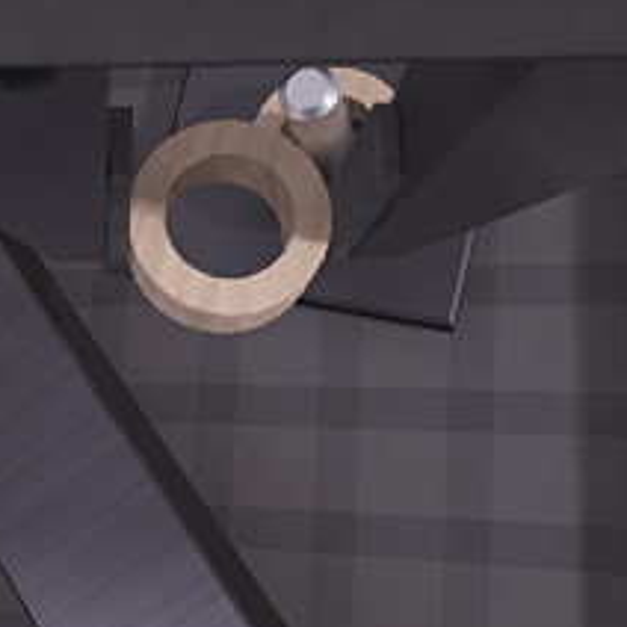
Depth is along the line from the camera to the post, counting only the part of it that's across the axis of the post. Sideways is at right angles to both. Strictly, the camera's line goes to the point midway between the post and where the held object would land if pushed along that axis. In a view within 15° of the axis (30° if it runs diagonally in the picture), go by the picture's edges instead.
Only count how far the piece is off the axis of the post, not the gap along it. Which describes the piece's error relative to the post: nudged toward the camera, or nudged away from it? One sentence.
It's nudged toward the camera.
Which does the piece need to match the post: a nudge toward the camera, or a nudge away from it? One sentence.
It needs a nudge away from the camera.
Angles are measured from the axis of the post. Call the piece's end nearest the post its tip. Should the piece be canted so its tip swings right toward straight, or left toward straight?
Right
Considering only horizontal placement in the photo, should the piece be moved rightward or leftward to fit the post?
It should be moved rightward.
